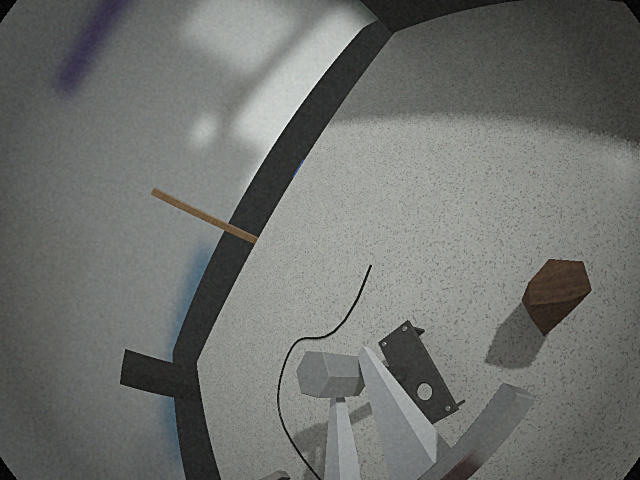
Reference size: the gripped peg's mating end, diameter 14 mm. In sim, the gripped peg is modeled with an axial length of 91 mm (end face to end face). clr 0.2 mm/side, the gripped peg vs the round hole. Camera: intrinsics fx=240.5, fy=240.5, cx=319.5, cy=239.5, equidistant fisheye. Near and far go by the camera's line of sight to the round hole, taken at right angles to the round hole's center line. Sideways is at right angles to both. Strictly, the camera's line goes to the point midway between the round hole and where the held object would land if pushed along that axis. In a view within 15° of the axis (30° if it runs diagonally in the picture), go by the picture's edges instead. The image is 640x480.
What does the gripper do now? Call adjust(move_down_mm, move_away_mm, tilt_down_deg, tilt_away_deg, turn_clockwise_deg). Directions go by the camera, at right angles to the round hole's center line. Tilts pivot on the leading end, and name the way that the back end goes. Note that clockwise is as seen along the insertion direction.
adjust(17.9, -17.2, 1, -1, 0)
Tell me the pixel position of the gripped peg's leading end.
(399, 374)
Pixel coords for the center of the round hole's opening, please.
(422, 392)
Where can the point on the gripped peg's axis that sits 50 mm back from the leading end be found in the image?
(360, 375)
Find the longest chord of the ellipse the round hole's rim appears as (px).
18 px
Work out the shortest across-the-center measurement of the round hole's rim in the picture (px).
16 px
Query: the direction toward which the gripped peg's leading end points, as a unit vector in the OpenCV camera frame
[0.75, 0.40, 0.53]
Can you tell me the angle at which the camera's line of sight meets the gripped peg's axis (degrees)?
30.6°
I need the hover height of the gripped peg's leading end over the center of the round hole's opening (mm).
3.5 mm
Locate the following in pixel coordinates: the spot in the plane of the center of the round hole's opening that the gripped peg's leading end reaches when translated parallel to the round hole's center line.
(401, 374)
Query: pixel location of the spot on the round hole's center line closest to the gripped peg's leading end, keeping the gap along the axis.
(421, 392)
